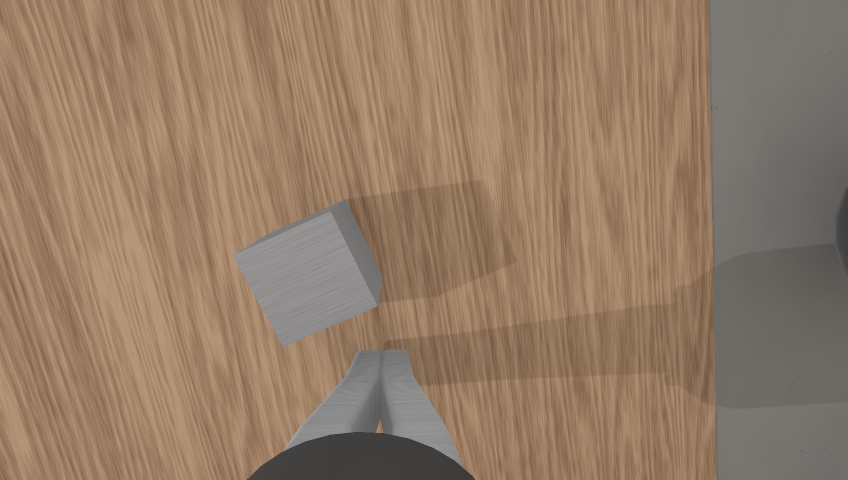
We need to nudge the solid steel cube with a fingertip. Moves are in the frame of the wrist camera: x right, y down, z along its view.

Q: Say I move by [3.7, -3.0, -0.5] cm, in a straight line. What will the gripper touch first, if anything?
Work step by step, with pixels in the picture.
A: Path of the gripper's tip: [382, 373] to [486, 291]
Height above the table: 0.6 cm to 0.6 cm
Nothing is in the way.
Answer: Nothing

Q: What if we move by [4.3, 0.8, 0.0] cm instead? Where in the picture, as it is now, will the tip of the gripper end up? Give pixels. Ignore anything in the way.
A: [500, 396]
